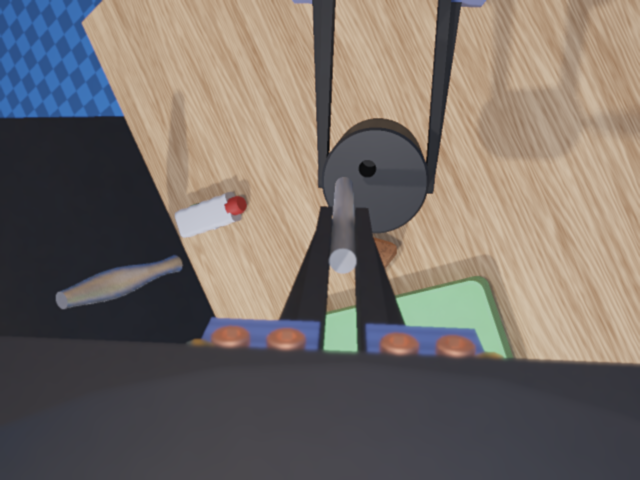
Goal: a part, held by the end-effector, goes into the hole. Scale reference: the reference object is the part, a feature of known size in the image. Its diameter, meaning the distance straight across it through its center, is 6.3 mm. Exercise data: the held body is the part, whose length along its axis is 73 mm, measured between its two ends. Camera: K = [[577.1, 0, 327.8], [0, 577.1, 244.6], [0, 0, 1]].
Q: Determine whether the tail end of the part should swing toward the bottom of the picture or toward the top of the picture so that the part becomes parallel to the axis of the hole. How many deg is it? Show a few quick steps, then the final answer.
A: Tip at (344, 185)
50 mm back along its center line: (343, 230)
If it were straight, that would be at (329, 220)
The difference has a component of 9.8 px toward the bottom of the picture
At about 3.56 px/mm, that's 9.8 / 3.56 = 2.8 mm
Its tail end leans asin(2.8 / 50) = 3° that way, so its tip points toward the top of the picture
So: 3 degrees up
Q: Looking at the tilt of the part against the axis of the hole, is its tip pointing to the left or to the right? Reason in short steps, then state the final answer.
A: Tip at (344, 185)
50 mm back along its center line: (343, 230)
If it were straight, that would be at (329, 220)
The difference has a component of 13.9 px to the right
At about 3.66 px/mm, that's 13.9 / 3.66 = 3.8 mm
Its tail end leans asin(3.8 / 50) = 4° that way, so its tip points to the left
So: left
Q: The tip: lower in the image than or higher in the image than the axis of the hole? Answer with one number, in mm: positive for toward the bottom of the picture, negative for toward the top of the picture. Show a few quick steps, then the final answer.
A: Tip at (344, 185), hole at (367, 168)
Gap along the axis ≈ 14.6 mm
Pushed straight in, it lands at (347, 178)
Its miss has a component of 9.9 px toward the bottom of the picture
Scale that way ≈ 2.64 px/mm
Offset = 9.9 / 2.64 = 3.8 mm
So: 3.8
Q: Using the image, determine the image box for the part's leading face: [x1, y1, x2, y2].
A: [335, 176, 352, 194]
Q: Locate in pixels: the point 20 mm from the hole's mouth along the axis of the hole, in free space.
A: (364, 178)
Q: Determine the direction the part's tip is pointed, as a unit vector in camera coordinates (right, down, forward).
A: [0.03, -0.34, 0.94]
